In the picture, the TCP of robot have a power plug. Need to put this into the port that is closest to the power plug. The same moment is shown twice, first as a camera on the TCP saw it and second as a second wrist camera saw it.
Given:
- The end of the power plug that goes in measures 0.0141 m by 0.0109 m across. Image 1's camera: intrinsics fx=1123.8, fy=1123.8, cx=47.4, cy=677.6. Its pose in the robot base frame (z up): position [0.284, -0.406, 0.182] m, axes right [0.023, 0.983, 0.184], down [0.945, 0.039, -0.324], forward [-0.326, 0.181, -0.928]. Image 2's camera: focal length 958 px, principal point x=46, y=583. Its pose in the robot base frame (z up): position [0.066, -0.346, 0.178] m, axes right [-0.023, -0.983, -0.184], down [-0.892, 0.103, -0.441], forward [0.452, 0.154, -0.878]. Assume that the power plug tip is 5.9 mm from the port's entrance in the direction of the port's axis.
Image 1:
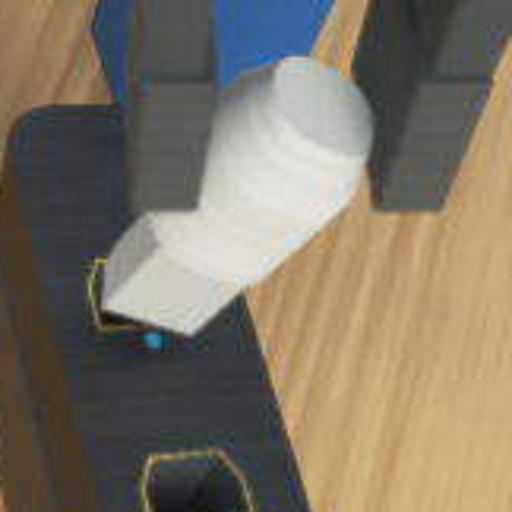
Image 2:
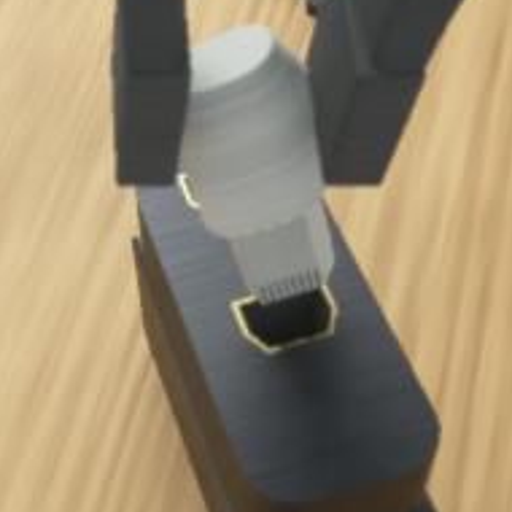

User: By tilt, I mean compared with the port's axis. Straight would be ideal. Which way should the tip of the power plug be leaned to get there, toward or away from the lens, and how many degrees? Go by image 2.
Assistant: Away from the lens, 3°
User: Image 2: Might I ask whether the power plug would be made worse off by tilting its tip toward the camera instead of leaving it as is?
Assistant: Yes
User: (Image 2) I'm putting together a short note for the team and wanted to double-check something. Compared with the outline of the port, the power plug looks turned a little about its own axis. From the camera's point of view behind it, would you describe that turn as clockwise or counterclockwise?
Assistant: Clockwise
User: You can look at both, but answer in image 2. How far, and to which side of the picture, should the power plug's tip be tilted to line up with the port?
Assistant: 16° to the left
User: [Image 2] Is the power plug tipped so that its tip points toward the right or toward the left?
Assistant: Its tip points toward the right.
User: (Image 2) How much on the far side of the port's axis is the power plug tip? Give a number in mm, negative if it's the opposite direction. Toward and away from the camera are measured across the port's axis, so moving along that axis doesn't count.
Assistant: +4.0
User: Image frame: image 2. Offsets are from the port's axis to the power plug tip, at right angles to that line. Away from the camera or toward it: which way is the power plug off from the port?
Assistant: away
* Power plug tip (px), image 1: x=147, y=287
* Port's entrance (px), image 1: x=139, y=292
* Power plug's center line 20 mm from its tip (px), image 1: x=228, y=205
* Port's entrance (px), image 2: x=288, y=316
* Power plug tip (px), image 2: x=290, y=272
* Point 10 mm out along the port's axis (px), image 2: x=290, y=272
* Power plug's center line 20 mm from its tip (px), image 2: x=258, y=173
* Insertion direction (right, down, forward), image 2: [0.18, 0.44, 0.88]
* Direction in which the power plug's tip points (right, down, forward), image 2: [0.43, 0.48, 0.76]
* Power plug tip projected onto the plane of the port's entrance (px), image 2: x=288, y=298
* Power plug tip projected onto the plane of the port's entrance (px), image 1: x=136, y=314
